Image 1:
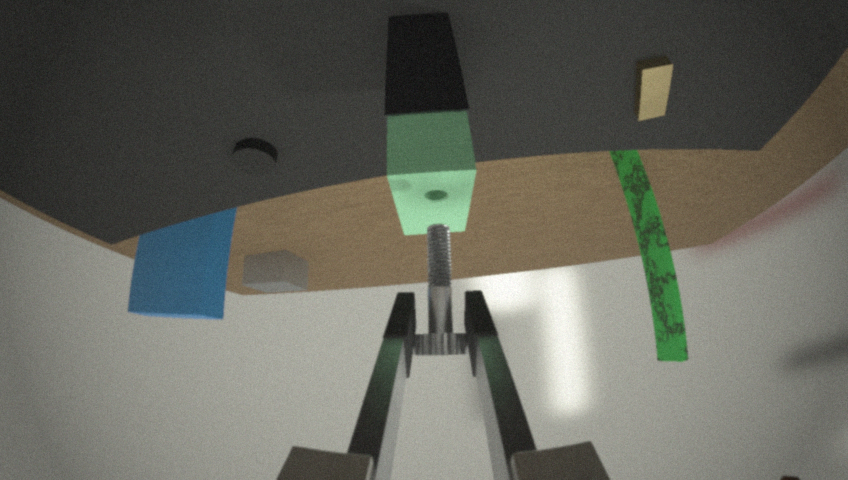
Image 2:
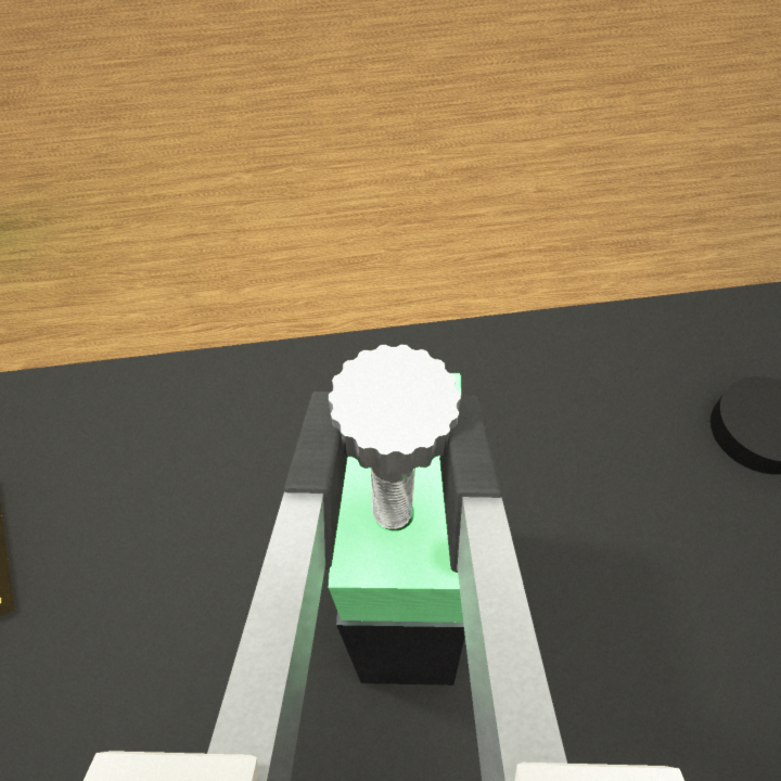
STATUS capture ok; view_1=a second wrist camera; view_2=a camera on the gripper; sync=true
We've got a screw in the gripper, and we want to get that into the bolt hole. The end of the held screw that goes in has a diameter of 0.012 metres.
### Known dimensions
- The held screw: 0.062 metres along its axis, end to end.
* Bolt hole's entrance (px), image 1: [435, 196]
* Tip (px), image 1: [438, 227]
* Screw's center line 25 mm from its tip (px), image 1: [439, 276]
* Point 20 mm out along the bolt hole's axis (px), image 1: [438, 229]
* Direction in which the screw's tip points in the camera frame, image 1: [-0.01, -0.95, 0.33]
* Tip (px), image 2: [392, 511]
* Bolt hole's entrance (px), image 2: [395, 511]
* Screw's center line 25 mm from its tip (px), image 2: [392, 473]
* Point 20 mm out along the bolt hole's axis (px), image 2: [393, 485]
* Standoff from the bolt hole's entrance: 23.0 mm
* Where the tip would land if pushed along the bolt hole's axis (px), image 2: [394, 539]
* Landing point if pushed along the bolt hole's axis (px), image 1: [435, 188]

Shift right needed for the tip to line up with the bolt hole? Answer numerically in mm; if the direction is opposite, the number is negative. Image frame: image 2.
0.9

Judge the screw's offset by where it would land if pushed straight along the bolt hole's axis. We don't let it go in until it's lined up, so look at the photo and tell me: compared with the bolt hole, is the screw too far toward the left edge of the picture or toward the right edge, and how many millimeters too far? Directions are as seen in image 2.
Toward the left edge, 0.9 mm

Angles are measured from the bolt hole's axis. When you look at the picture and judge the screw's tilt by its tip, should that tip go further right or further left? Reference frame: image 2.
The tip should go further right.

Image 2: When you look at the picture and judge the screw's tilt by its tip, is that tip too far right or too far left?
The tip is too far left.

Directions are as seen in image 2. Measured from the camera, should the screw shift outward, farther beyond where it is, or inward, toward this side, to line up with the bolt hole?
Outward

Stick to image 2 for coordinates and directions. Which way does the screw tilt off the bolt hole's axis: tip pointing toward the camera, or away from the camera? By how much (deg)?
Away, 0.3 degrees
